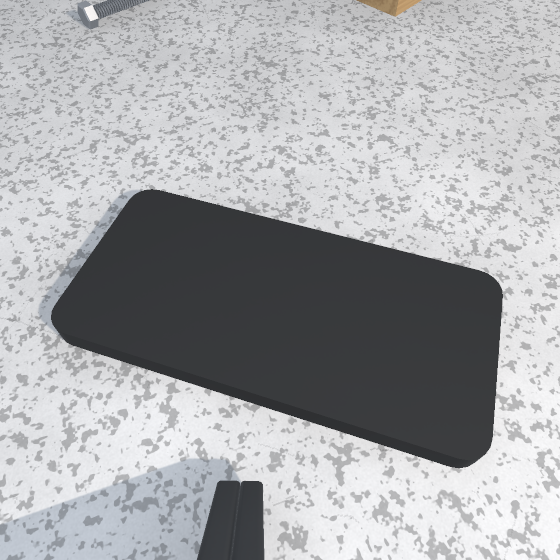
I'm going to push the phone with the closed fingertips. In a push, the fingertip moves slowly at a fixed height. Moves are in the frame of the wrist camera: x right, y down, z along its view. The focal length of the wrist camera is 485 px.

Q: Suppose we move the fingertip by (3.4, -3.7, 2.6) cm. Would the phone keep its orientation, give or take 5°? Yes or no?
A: No
